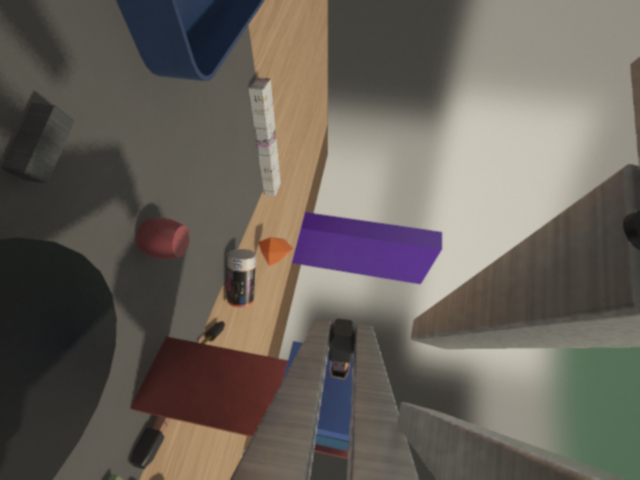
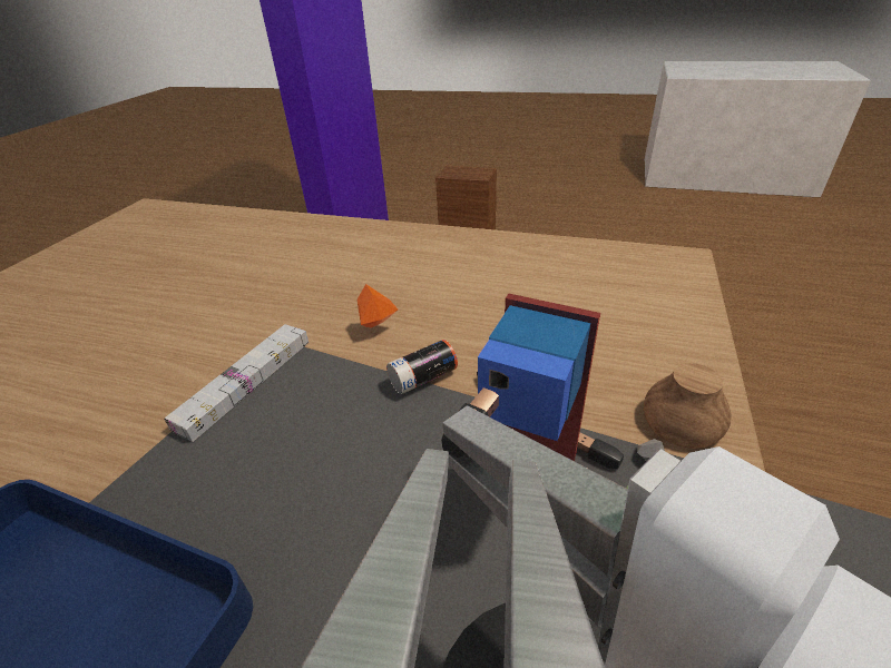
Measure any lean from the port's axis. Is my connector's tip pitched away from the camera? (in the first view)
No.
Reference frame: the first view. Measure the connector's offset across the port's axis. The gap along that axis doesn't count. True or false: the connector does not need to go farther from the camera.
False
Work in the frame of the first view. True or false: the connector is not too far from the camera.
True
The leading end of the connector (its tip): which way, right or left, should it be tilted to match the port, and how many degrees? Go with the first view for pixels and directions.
Left, 2°
